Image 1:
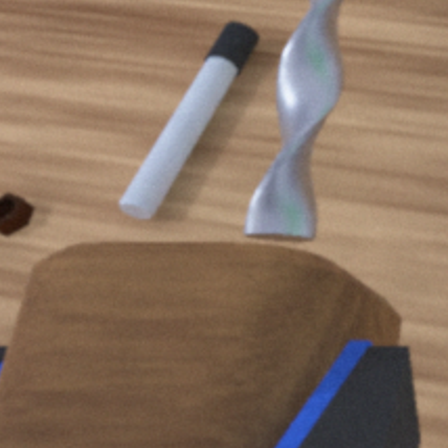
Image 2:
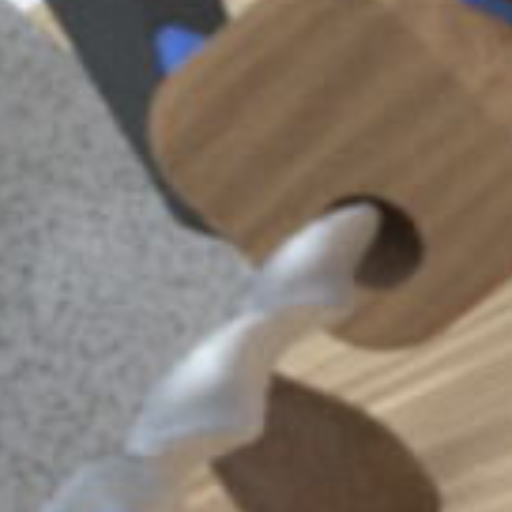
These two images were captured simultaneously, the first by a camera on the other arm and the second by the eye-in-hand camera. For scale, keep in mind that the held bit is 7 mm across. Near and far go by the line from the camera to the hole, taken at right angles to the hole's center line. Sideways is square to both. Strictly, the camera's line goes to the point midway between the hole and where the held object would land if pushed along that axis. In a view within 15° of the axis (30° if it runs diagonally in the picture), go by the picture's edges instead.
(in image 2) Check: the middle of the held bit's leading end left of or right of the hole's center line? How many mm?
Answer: 0.7 mm right
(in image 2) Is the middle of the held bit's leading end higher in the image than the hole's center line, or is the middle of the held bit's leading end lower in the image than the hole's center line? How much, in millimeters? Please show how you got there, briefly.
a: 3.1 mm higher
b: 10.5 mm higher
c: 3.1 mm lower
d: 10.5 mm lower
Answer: Leading end at (348, 238), hole at (367, 246)
Gap along the axis ≈ 5.4 mm
Pushed straight in, it lands at (371, 211)
Its miss has a component of 34.7 px up in the image
Scale that way ≈ 11.32 px/mm
Offset = 34.7 / 11.32 = 3.1 mm
Answer: a
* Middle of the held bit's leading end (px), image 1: (279, 237)
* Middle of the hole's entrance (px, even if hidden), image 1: (300, 293)
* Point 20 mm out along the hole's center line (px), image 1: (333, 119)
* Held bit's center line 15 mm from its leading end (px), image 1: (305, 108)
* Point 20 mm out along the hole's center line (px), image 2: (277, 361)
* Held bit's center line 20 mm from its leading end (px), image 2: (250, 358)
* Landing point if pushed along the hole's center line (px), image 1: (269, 288)
